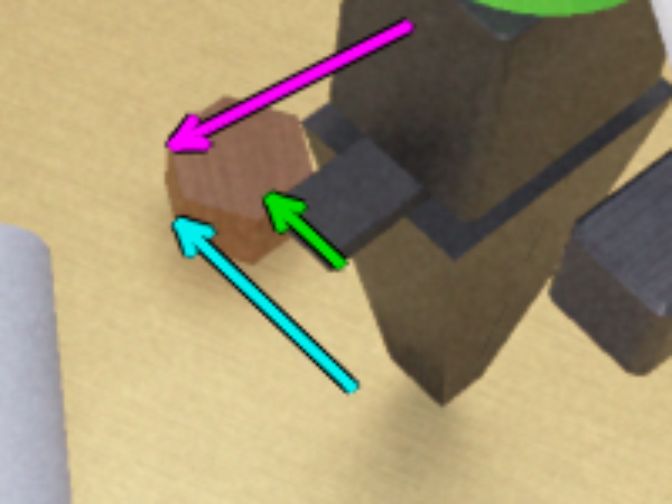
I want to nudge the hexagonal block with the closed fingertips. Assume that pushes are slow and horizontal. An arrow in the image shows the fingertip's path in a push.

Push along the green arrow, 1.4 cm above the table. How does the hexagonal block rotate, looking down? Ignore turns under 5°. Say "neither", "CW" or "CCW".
neither
